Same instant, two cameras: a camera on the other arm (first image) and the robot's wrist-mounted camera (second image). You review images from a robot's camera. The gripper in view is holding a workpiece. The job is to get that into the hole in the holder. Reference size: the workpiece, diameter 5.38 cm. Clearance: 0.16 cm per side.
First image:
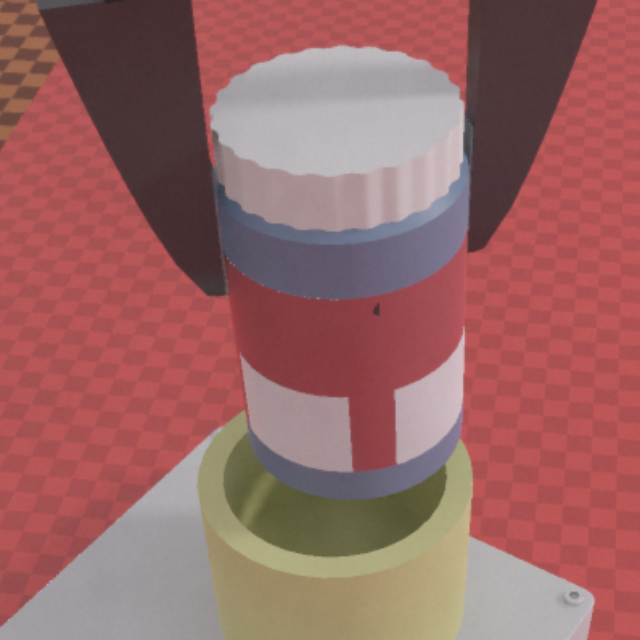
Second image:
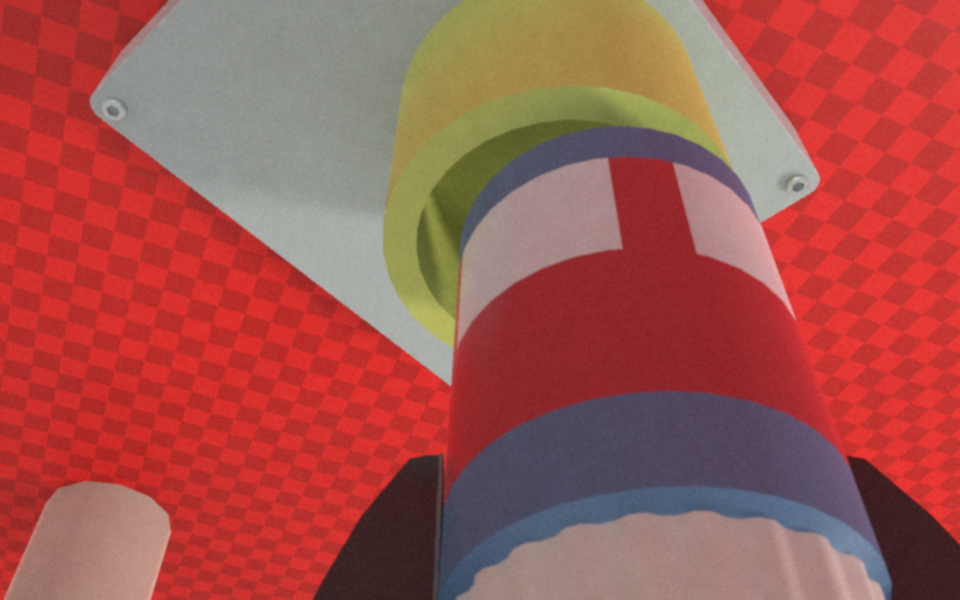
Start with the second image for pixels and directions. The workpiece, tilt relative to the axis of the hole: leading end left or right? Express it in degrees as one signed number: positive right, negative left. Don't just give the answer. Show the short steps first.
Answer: Leading end at [606, 249]
50 mm back along its center line: [636, 468]
If it were straight, that would be at [644, 468]
The difference has a component of 7.6 px left
At about 7.16 px/mm, that's 7.6 / 7.16 = 1.1 mm
Its rear end leans asin(1.1 / 50) = 1° that way, so its leading end points right
=> 1

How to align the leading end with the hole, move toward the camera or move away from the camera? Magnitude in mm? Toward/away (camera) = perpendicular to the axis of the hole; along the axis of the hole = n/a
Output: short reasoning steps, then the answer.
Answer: The second image: leading end at [606, 249], hole at [561, 248]
The first image: leading end at [355, 429], hole at [334, 474]
Let g be the gap along the axis, d the offset away from the second image's camera, and s the offset to the right in the second image
s ≈ 8.2 mm
In the second image it looks 1.1 mm out along the axis: 0.62 g + 0.78 d - 0.03 s = 1.1
In the first image it looks 11.0 mm out along the axis: 0.72 g - 0.64 d + 0.27 s = 11.0
Solving: g = 8.0 mm, d = -4.7 mm
=> 4.7 mm away

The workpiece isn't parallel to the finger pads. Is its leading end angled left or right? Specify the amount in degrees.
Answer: 1° right
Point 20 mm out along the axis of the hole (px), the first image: [332, 414]
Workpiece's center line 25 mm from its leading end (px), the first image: [350, 351]
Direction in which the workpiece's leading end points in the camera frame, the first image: [0.03, 0.65, 0.76]
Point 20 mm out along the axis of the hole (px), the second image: [569, 317]
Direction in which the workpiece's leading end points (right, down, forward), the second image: [0.02, -0.66, 0.75]
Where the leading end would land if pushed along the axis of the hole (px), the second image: [601, 223]
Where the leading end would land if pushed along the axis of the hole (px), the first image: [356, 452]

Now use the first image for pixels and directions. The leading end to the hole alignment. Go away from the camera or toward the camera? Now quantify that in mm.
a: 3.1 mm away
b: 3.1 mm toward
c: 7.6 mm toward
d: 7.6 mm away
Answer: c
